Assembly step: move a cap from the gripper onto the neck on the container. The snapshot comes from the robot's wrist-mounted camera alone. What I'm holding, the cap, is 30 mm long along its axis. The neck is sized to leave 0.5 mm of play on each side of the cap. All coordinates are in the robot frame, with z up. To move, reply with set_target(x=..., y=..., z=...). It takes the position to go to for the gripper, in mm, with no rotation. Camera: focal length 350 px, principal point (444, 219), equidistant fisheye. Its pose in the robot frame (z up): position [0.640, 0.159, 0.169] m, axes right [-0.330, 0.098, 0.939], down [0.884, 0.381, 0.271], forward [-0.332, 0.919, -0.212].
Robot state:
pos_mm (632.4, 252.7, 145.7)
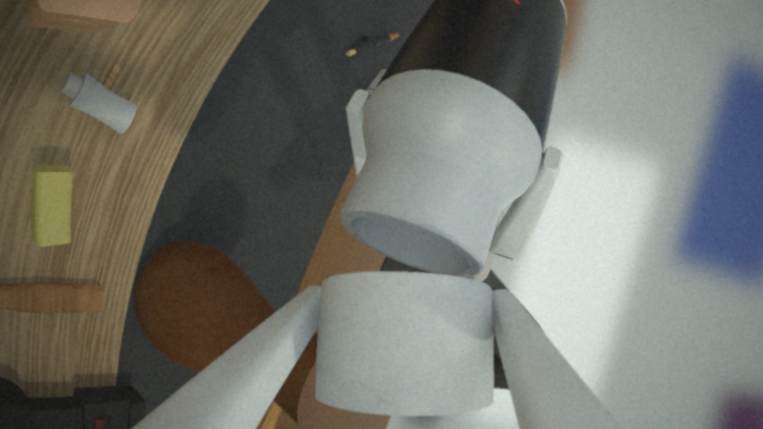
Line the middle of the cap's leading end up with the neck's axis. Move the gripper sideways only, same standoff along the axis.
set_target(x=632.3, y=249.9, z=142.8)
